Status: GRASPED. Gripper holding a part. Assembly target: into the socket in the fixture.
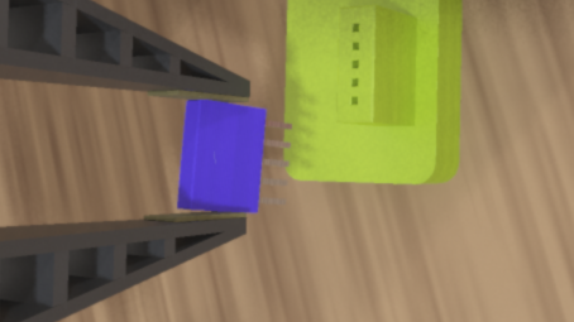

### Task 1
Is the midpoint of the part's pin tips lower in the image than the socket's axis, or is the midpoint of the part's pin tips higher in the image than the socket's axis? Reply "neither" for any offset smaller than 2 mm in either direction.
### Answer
lower
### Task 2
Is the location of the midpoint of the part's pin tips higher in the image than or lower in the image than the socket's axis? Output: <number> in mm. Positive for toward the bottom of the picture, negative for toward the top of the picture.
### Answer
20
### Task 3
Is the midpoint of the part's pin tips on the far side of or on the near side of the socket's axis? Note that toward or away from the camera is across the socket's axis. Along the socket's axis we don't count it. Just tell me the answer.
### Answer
far side
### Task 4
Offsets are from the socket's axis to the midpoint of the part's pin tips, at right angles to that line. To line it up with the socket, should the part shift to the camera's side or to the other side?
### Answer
the camera's side
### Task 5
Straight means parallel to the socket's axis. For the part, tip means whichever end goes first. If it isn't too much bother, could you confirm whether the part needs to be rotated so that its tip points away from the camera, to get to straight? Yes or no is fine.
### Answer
Yes
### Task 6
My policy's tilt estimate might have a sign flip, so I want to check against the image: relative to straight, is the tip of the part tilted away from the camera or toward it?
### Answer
The tip is tilted toward the camera.
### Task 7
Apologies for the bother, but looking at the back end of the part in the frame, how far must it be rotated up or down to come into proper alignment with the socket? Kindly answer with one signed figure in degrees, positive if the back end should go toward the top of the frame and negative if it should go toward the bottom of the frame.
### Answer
-3.0°
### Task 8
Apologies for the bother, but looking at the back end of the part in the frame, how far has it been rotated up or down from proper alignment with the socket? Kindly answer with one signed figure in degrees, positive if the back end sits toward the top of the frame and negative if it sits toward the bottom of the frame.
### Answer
+3.0°
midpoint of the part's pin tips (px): (287, 164)
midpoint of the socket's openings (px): (354, 64)
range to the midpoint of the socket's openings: 15.9 cm
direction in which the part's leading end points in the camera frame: [0.66, 0.11, 0.75]
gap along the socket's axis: 9 mm
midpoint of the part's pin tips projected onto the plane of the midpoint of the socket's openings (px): (316, 164)
